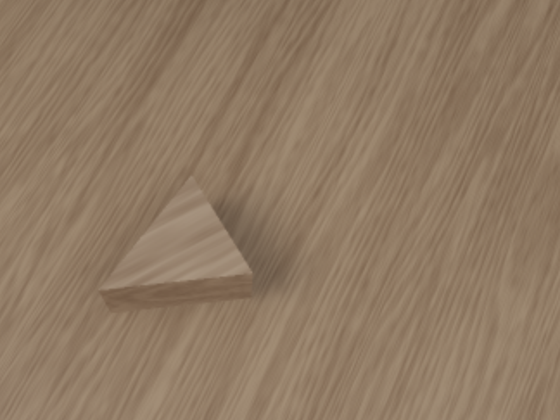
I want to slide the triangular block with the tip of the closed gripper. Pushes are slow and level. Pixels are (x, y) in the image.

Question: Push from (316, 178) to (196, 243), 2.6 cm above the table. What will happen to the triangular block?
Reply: It slides along with almost no turn.
